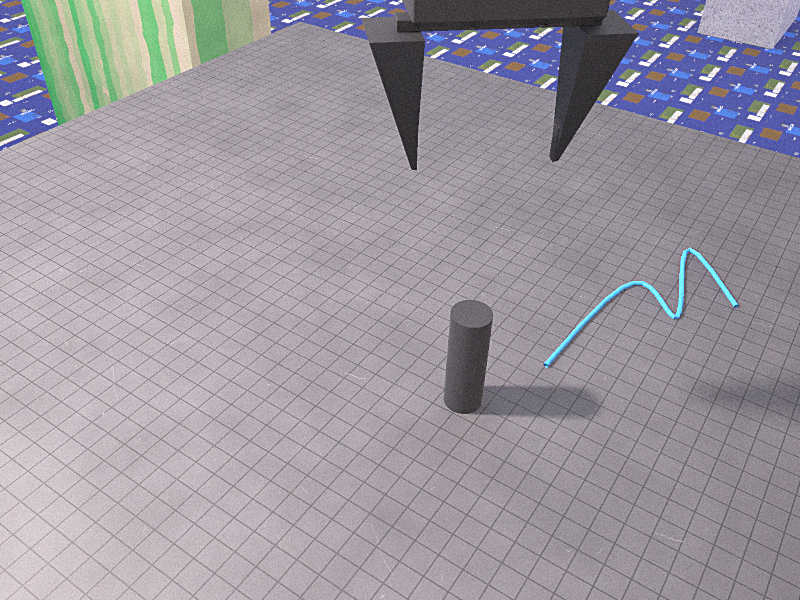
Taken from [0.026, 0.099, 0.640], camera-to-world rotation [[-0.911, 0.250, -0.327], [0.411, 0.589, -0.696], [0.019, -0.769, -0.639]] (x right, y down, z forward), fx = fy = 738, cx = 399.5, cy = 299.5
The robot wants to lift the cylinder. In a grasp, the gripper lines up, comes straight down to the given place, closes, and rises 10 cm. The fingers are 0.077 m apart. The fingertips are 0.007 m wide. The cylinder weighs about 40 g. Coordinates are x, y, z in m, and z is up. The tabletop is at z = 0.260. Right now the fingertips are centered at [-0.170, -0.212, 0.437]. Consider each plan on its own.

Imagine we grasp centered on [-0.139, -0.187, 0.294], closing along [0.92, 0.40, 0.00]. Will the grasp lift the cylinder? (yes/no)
no

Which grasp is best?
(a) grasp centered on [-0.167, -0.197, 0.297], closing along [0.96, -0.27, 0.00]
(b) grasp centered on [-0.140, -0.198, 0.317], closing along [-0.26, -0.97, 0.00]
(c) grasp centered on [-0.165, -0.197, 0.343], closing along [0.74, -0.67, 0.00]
(a)

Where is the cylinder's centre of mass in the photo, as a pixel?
[467, 358]

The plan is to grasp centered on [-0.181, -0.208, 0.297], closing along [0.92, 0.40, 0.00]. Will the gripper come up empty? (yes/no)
no

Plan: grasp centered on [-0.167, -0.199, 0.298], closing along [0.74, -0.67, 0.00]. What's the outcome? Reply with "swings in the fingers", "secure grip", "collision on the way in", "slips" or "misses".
secure grip

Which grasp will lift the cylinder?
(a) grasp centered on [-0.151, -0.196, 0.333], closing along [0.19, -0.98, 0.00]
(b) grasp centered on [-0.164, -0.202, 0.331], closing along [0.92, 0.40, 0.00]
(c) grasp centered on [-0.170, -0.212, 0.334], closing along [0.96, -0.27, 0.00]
(b)

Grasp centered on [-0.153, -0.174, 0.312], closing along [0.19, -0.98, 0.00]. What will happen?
A finger catches its edge, and pushes it aside.

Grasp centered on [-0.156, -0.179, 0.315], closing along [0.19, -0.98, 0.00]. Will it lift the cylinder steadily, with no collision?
No.

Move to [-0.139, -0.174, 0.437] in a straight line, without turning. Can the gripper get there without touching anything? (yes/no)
yes
